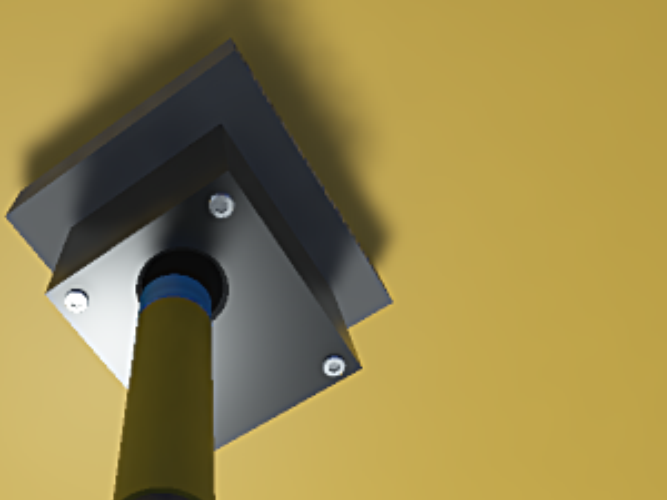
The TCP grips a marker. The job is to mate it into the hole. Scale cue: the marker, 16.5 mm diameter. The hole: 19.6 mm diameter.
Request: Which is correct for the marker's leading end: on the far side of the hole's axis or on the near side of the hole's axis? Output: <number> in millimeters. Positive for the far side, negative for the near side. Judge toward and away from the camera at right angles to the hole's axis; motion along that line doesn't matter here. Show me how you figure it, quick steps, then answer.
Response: Leading end at (175, 304), hole at (182, 290)
Gap along the axis ≈ 7.6 mm
Pushed straight in, it lands at (176, 290)
Its miss has a component of 0.3 px to the far side
Scale that way ≈ 3.82 px/mm
Offset = 0.3 / 3.82 = 0.1 mm
=> 0.1
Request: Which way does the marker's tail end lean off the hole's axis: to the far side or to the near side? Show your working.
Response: If it were straight, the marker would be seen about 26° from end-on
It's seen about 31° from end-on
Its tail end leans 31 - 26 = 5° to the far side, so its leading end points to the near side
=> Far side
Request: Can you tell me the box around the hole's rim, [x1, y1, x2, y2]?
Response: [141, 252, 223, 326]
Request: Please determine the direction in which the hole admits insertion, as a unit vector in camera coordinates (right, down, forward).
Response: [-0.01, -0.49, 0.87]
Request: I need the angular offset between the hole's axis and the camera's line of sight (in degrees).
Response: 25°
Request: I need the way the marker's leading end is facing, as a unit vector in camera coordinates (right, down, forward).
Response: [0.01, -0.56, 0.83]
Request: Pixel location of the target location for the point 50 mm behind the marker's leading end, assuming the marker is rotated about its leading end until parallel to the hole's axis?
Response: (170, 430)
